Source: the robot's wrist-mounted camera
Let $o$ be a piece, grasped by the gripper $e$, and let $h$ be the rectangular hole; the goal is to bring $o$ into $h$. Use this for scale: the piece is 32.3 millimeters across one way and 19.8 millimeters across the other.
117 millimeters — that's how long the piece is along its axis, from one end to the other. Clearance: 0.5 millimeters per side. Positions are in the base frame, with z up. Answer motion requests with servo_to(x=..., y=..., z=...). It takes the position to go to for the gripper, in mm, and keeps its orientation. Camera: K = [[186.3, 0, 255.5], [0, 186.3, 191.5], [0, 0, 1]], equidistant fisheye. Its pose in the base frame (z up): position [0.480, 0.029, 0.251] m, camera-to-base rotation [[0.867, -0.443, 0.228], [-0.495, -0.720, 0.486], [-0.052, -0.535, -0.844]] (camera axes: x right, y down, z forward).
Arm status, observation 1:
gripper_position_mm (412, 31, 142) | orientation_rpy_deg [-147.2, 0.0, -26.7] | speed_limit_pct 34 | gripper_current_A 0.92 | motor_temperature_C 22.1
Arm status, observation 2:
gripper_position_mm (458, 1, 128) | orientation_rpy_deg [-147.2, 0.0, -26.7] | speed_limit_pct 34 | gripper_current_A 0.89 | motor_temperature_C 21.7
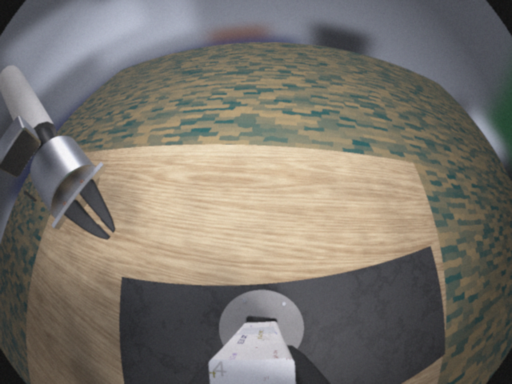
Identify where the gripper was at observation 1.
(412, 31, 142)
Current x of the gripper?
458
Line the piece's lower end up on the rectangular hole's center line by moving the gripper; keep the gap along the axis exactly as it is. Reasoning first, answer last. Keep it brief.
Now at (458, 1, 128)
Move by (1, 2, 0)
x: 458 + 1 = 459
y: 1 + 2 = 3
z: 128 + 0 = 128
Answer: servo_to(x=459, y=3, z=128)
